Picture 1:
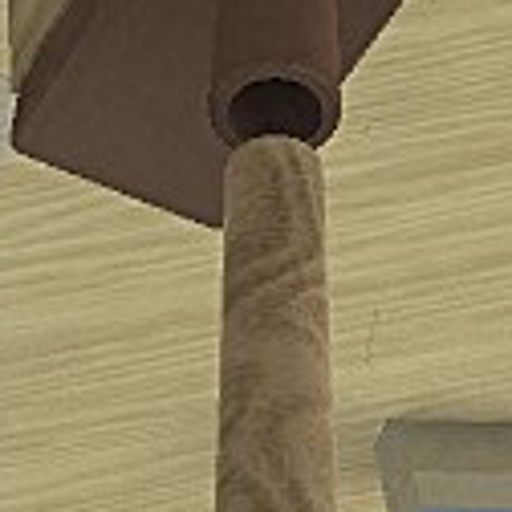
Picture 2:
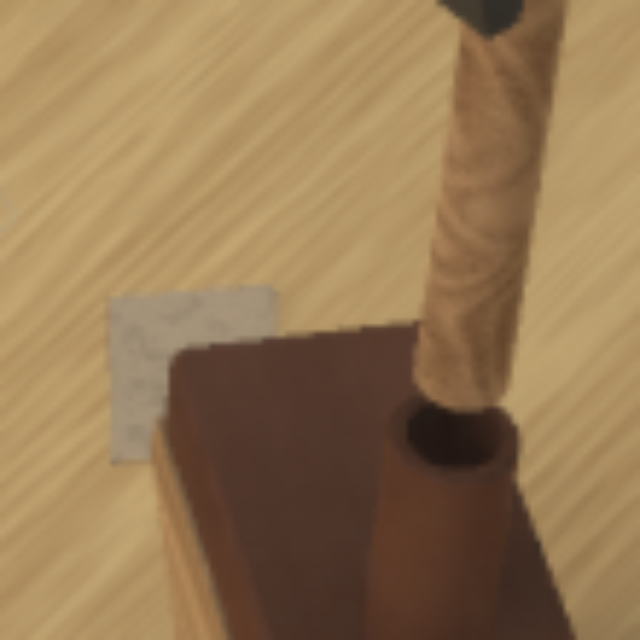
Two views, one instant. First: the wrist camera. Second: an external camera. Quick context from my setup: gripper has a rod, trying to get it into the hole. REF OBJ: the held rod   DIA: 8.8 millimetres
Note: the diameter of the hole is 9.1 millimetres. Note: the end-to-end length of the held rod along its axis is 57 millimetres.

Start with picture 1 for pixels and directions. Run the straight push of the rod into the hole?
Yes. It's lined up and straight, so guide it straight in.

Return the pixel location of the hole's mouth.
[275, 114]

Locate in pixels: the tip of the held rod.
[274, 165]

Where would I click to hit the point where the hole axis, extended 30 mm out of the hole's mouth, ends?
[275, 374]

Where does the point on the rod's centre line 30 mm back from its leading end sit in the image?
[275, 447]

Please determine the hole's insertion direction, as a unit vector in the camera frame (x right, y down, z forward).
[0.00, -0.54, 0.84]

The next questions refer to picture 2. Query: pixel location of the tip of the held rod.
[461, 382]

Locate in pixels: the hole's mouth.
[454, 434]

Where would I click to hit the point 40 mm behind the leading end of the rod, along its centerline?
[508, 52]

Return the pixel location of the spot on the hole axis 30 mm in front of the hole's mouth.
[489, 195]

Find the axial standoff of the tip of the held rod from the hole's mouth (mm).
6.7 mm

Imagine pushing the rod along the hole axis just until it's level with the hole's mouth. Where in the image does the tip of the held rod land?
[453, 433]

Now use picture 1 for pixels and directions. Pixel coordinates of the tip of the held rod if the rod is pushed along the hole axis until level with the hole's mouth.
[275, 115]
